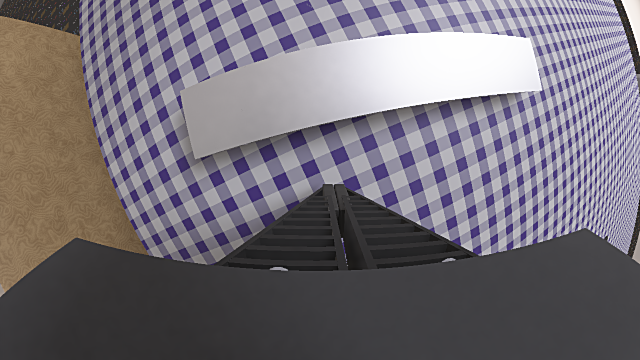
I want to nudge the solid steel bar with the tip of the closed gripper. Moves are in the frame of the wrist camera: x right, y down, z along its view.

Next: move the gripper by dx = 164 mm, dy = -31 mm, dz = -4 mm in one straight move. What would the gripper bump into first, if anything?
Nothing

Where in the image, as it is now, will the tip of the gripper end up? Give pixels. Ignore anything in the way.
(530, 153)

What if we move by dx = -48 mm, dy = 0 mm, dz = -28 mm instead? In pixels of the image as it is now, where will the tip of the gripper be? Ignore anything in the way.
(240, 199)

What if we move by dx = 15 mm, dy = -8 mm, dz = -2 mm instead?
(359, 182)

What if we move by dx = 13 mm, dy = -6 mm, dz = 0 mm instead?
(355, 185)
